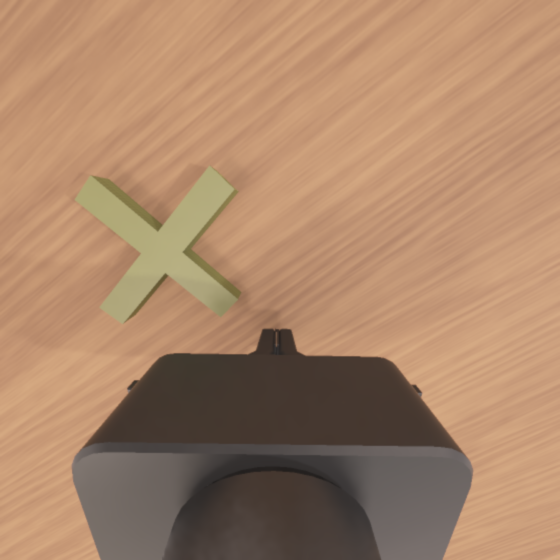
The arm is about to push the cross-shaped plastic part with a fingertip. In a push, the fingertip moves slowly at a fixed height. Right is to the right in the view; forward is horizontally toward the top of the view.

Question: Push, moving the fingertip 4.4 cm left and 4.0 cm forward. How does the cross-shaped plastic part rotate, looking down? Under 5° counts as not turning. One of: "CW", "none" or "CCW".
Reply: none

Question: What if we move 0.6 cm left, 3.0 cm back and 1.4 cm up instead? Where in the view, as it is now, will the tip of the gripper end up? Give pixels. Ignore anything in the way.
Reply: [267, 393]

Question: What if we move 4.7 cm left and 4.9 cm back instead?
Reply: [213, 399]

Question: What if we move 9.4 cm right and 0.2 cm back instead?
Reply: [413, 344]

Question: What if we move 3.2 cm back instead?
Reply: [276, 380]

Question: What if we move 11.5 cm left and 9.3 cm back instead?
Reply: [134, 443]
